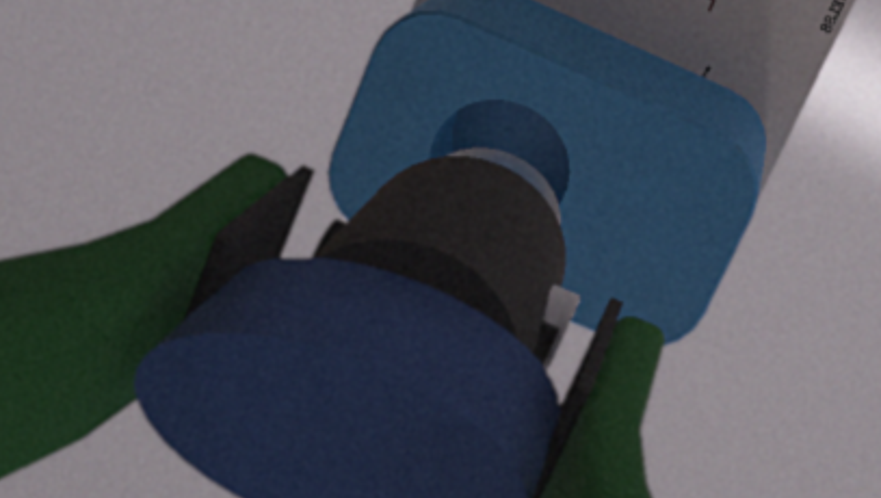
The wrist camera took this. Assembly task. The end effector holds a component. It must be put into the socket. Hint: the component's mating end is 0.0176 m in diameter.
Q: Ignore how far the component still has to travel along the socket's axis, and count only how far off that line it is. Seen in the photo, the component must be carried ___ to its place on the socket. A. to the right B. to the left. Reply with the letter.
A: B

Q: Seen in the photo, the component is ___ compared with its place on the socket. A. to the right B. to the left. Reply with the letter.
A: A

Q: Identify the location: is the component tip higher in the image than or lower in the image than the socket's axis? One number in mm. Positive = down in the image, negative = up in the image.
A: -4

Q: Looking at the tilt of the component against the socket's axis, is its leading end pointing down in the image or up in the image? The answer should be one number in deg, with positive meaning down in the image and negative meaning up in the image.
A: 1

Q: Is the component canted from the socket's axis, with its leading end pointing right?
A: No

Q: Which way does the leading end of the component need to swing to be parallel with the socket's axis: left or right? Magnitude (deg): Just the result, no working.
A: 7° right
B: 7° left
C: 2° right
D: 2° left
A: C
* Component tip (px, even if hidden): [485, 219]
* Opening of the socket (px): [499, 167]
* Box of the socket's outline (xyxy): [429, 99, 569, 232]
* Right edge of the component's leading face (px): [558, 218]
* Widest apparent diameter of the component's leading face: 147 px
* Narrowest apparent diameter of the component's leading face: 134 px
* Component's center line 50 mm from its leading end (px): [335, 445]
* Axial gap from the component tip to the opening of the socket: 30 mm
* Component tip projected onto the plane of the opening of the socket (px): [542, 139]
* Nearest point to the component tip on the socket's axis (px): [434, 251]
